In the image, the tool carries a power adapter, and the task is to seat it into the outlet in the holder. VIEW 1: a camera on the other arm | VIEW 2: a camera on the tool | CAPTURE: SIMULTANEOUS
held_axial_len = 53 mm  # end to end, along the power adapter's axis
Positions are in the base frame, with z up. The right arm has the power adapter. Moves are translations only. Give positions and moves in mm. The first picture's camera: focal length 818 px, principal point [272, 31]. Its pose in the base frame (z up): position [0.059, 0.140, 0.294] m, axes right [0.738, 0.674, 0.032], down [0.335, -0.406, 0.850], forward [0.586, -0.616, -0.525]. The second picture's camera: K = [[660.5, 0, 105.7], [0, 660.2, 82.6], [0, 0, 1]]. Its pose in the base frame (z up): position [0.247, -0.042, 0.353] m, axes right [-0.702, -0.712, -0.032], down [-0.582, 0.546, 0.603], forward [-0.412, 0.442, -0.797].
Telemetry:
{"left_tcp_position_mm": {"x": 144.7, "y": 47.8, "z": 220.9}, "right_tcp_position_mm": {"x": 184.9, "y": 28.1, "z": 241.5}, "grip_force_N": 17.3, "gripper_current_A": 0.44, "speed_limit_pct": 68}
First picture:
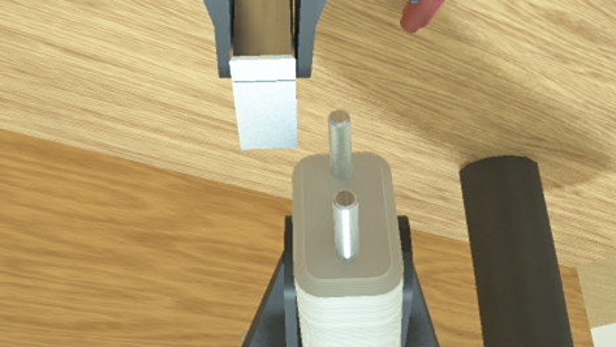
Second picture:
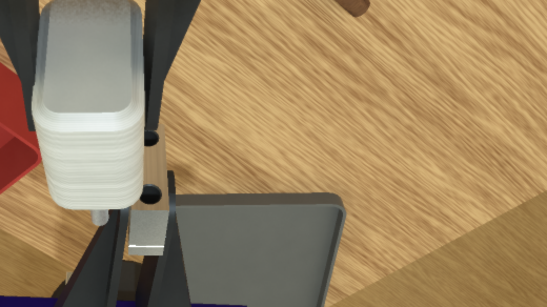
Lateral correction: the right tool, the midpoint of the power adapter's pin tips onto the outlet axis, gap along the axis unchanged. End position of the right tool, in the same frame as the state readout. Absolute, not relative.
{"x": 177.2, "y": 17.6, "z": 229.8}

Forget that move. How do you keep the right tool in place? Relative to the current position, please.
{"x": 0.0, "y": 0.0, "z": 0.0}
